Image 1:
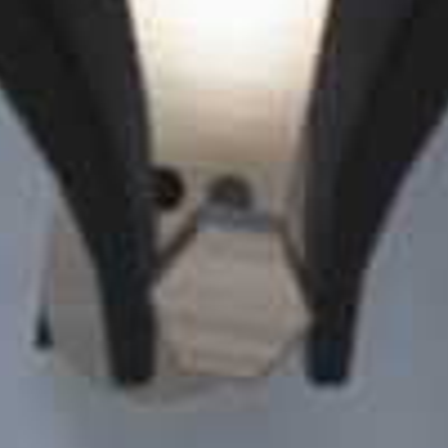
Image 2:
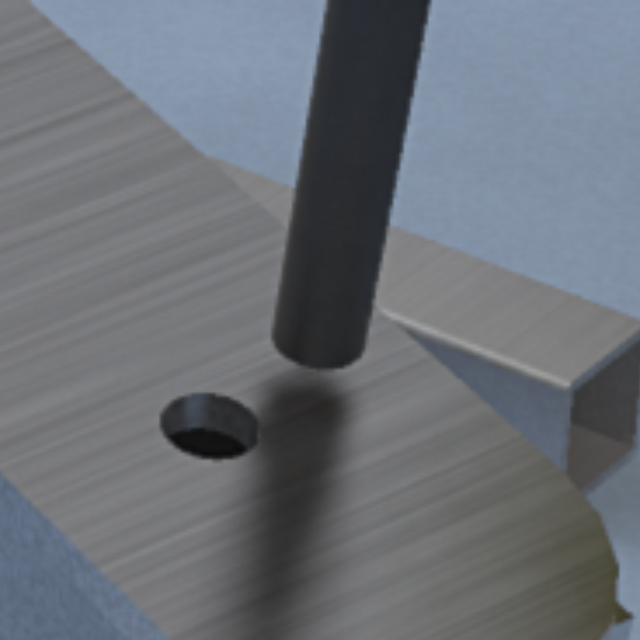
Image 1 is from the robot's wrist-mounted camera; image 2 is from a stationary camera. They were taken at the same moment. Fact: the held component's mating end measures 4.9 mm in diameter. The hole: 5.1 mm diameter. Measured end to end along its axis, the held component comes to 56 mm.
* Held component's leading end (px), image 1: [230, 197]
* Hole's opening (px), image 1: [161, 189]
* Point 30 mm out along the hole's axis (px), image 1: [148, 235]
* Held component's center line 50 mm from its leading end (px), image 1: [229, 289]
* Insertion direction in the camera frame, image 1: [-0.02, -0.29, 0.96]
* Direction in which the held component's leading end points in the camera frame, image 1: [-0.02, -0.29, 0.96]
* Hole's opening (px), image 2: [210, 426]
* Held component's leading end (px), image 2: [318, 339]
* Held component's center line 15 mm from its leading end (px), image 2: [362, 93]
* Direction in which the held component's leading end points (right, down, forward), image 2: [-0.11, 0.66, 0.75]
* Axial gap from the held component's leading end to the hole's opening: 2.1 mm
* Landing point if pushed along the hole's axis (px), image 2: [312, 371]
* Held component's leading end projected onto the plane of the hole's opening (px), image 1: [230, 195]
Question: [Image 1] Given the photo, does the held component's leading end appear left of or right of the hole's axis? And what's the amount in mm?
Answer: Right, 7.2 mm
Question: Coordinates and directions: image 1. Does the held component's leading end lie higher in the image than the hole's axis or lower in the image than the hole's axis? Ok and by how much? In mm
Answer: Lower, 0.6 mm
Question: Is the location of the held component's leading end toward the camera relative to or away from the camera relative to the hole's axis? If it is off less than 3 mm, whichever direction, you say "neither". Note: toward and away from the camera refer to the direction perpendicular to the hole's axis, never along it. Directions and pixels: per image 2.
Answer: Away
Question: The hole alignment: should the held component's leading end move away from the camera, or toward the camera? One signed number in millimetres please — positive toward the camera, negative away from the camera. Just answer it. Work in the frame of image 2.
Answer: 5.6
